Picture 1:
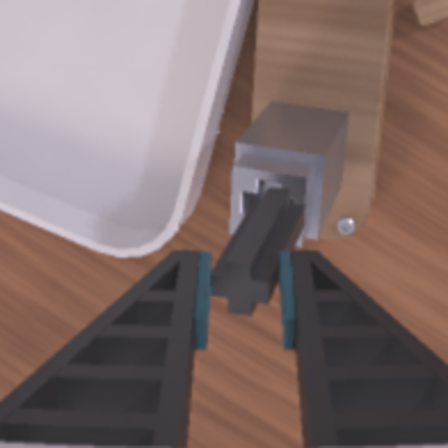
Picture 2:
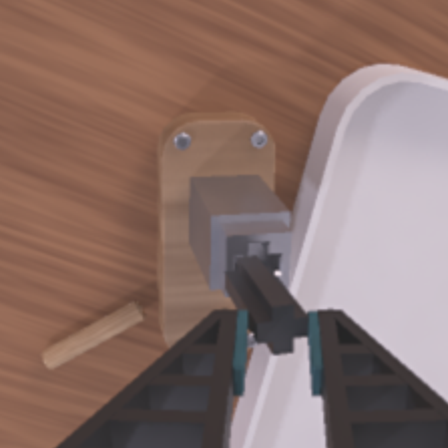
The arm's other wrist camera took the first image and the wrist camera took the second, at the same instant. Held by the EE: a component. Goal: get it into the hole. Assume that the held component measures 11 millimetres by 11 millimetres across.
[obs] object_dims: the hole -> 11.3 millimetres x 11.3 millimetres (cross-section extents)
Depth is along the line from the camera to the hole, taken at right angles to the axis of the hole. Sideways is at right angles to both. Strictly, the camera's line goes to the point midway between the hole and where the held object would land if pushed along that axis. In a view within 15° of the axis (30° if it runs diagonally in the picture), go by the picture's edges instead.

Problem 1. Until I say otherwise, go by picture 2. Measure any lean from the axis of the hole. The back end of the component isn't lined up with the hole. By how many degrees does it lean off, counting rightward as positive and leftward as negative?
+2°
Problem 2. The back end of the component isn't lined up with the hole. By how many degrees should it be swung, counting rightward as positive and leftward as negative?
-2°
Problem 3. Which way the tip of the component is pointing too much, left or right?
It points too much to the left.
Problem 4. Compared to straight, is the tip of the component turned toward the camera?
No
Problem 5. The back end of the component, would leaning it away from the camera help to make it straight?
Yes
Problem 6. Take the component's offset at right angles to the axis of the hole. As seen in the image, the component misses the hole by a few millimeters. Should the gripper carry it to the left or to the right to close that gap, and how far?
To the right, 3.8 mm
